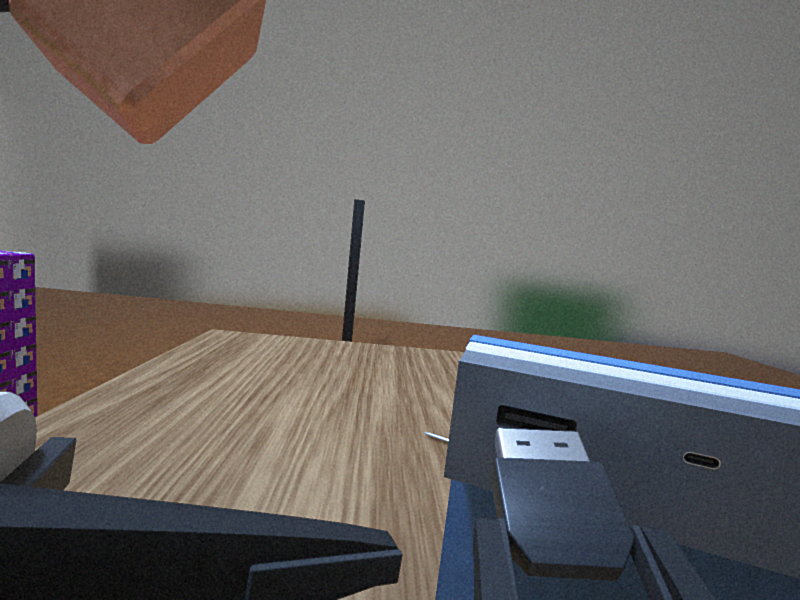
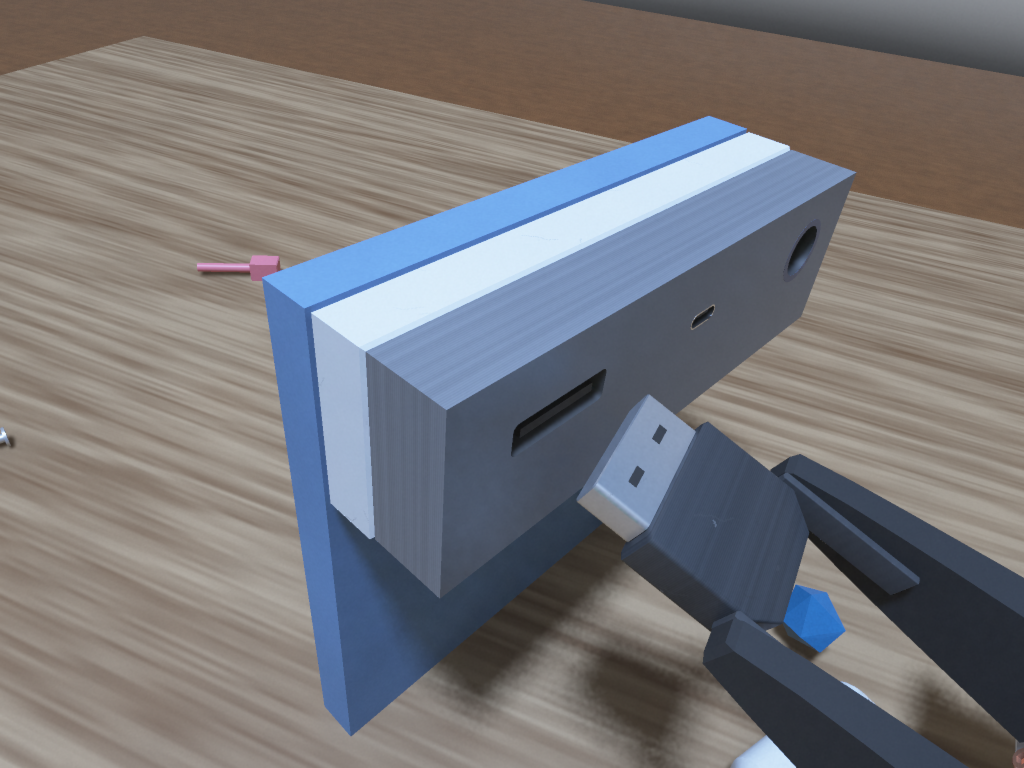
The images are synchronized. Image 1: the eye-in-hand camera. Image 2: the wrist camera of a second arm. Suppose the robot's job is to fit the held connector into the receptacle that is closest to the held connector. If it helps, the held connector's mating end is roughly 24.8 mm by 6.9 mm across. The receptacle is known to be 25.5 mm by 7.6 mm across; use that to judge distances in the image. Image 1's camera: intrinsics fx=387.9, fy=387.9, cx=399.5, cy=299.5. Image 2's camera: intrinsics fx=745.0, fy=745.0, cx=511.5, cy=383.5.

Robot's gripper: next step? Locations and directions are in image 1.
Swing the held connector's tail end 12 degrees left and 28 degrees to the near side, pivoting on its leading end. Then slide it straight in.
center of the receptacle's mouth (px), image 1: [535, 422]
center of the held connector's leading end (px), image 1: [535, 436]
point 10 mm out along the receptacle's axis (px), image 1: [535, 435]
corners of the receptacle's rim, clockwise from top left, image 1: [498, 403], [577, 421], [573, 442], [495, 424]
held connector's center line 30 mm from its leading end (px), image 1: [565, 539]
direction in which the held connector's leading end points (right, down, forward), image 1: [0.06, -0.53, 0.84]
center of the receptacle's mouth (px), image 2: [560, 411]
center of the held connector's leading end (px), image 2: [613, 444]
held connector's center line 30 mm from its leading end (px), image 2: [751, 554]
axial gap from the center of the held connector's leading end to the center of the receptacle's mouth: 11.9 mm
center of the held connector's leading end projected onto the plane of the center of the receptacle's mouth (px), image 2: [560, 410]
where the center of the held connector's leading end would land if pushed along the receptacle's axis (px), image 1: [535, 422]
